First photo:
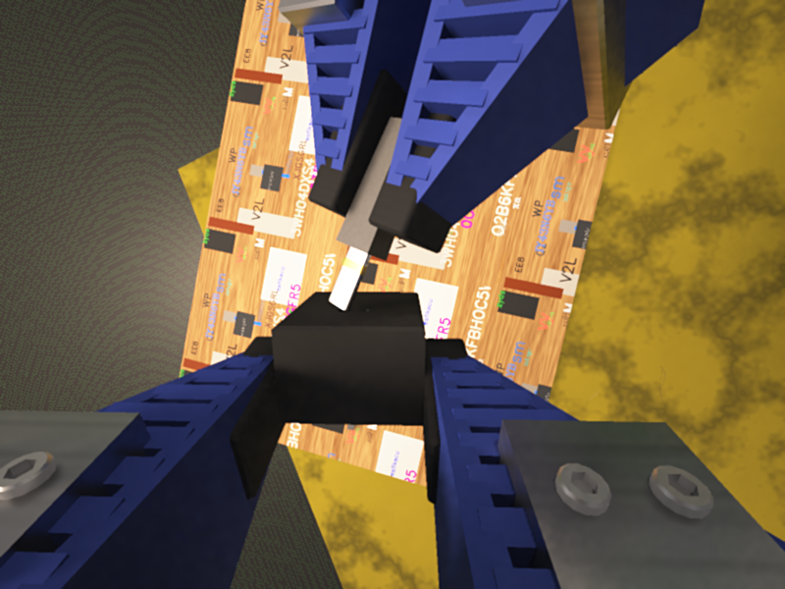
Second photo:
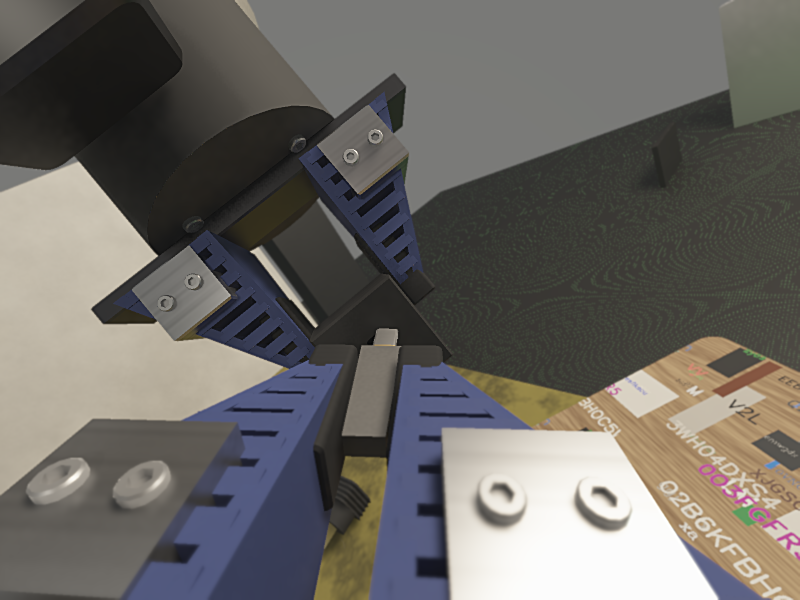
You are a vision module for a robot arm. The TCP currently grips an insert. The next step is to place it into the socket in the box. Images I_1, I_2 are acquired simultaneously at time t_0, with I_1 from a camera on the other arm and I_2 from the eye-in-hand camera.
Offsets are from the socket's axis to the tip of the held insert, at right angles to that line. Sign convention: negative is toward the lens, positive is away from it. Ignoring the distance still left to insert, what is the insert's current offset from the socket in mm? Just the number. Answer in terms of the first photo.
0.6
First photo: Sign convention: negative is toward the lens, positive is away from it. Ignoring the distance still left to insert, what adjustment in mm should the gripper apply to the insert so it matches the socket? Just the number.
-0.6
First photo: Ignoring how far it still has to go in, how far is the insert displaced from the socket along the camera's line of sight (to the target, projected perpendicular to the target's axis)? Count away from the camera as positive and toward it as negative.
+0.6 mm
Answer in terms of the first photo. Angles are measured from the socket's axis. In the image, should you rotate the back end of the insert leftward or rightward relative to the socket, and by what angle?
Leftward, 23°
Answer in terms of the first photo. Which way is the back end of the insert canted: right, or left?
It's canted right.
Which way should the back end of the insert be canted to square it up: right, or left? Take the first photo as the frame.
It should be canted left.
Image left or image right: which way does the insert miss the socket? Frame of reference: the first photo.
Image left
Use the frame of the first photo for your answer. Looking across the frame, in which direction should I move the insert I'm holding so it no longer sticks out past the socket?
To the right.
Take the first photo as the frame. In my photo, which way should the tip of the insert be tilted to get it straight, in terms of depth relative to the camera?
Away from the camera
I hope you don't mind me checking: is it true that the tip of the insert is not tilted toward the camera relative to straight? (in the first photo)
No
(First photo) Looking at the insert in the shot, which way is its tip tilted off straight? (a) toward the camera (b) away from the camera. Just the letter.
a
